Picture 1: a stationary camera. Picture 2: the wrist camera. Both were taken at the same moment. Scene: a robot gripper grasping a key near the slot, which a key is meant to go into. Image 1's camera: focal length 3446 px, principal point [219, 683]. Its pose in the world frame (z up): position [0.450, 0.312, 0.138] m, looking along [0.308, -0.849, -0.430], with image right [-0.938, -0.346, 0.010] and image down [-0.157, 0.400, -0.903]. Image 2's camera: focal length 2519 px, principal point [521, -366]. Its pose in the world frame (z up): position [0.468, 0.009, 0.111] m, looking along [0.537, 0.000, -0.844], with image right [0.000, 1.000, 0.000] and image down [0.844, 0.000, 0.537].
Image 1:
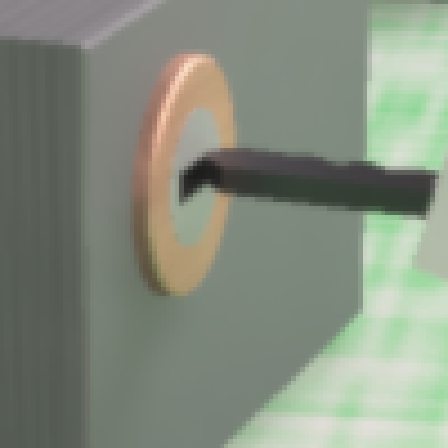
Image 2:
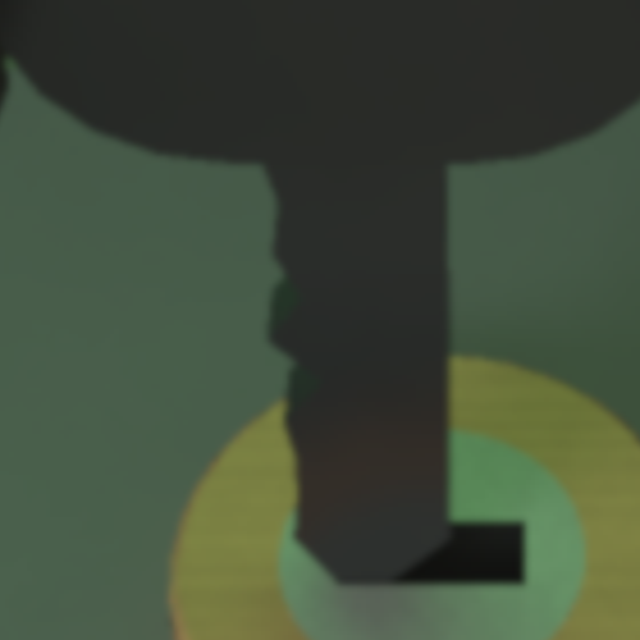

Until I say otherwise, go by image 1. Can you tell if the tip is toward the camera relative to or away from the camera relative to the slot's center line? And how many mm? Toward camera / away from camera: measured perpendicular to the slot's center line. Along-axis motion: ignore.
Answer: 2.8 mm away

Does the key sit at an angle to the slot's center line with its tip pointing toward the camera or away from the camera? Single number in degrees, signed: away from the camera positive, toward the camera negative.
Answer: 0

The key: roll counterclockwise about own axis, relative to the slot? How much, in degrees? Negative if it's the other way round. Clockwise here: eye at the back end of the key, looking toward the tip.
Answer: 0

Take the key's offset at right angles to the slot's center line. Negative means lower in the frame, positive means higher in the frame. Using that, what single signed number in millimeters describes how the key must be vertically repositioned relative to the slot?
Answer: -1.2 mm
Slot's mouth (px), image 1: [195, 177]
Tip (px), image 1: [207, 166]
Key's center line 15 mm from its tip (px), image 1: [351, 183]
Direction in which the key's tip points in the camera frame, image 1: [-0.94, -0.16, 0.32]
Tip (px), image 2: [363, 556]
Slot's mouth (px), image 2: [432, 552]
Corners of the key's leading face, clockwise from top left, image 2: [339, 530], [391, 530], [388, 582], [335, 582]
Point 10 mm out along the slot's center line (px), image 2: [427, 402]
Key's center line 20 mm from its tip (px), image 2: [351, 238]
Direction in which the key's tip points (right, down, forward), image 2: [-0.01, 0.84, 0.54]
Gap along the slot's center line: 0.2 mm
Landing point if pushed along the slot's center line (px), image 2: [363, 558]
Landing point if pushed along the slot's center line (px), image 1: [206, 165]
